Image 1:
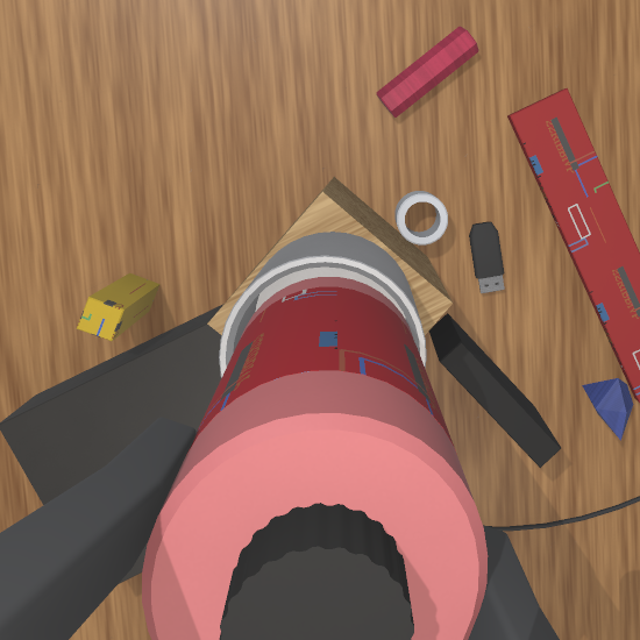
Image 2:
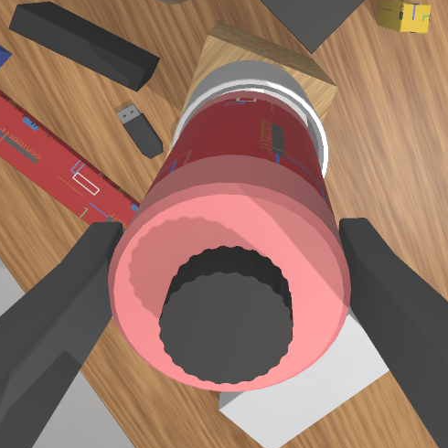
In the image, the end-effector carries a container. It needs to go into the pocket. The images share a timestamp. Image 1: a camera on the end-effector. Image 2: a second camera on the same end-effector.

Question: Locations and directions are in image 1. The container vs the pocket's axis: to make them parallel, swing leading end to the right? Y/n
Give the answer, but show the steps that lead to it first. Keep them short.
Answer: Leading end at (327, 362)
50 mm back along its center line: (325, 427)
If it were straight, that would be at (317, 425)
The difference has a component of 7.7 px to the right
At about 3.93 px/mm, that's 7.7 / 3.93 = 2.0 mm
Its rear end leans asin(2.0 / 50) = 2° that way, so its leading end points to the left
Answer: yes
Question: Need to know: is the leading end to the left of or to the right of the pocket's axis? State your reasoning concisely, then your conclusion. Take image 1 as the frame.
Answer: Leading end at (327, 362), pocket at (324, 357)
Gap along the axis ≈ 1.2 mm
Pushed straight in, it lands at (328, 361)
Its miss has a component of 4.5 px to the right
Scale that way ≈ 3.05 px/mm
Offset = 4.5 / 3.05 = 1.5 mm
Answer: right
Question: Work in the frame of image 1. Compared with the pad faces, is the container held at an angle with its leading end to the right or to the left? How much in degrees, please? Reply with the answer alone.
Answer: 4 degrees left
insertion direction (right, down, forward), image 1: [-0.08, -0.08, 0.99]
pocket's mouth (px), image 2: (251, 158)
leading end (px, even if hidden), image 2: (247, 157)
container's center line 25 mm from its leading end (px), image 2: (244, 176)
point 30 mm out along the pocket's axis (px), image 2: (251, 181)
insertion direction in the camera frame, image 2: [-0.08, -0.36, 0.93]
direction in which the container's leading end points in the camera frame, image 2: [-0.04, -0.37, 0.93]
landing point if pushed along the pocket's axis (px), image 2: (247, 156)
